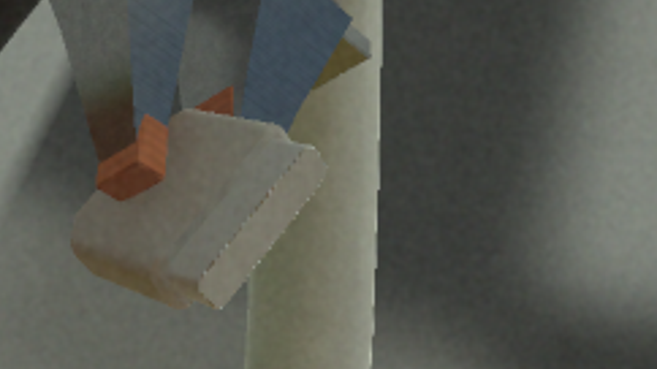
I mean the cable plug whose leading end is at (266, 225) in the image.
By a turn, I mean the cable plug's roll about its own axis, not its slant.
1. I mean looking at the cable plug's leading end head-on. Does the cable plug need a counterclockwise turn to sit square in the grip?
yes
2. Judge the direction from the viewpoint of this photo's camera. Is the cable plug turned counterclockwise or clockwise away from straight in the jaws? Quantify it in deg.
clockwise, 16°
